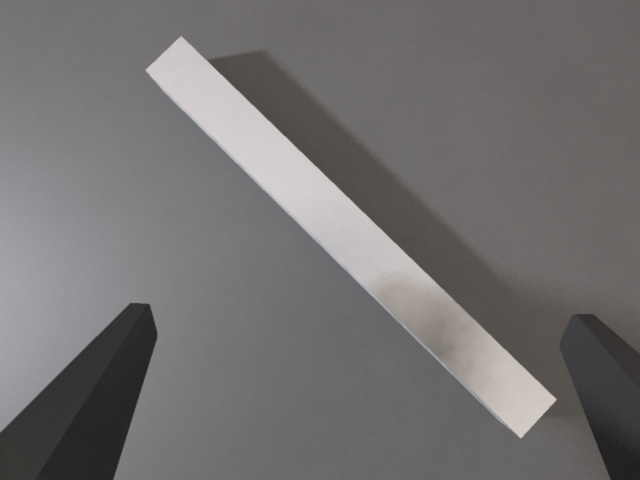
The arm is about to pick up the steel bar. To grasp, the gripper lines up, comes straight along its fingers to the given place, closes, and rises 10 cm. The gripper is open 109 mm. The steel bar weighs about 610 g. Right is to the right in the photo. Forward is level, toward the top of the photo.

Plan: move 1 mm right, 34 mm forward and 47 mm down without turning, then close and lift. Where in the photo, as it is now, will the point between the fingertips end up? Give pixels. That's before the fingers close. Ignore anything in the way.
(350, 219)

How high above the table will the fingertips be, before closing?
20 mm

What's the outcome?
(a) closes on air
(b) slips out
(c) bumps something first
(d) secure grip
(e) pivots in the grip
b

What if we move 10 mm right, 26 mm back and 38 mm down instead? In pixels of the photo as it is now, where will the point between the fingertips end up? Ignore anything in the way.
(381, 389)

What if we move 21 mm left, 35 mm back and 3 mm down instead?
(278, 454)

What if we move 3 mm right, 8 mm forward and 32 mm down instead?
(358, 290)

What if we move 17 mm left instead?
(295, 323)

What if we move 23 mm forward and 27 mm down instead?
(352, 243)

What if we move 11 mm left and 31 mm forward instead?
(317, 206)
